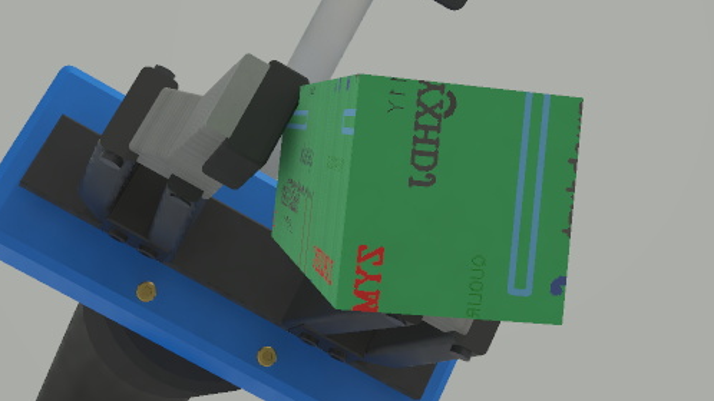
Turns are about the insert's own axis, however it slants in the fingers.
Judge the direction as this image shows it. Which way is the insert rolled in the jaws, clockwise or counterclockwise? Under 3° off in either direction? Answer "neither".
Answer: Counterclockwise
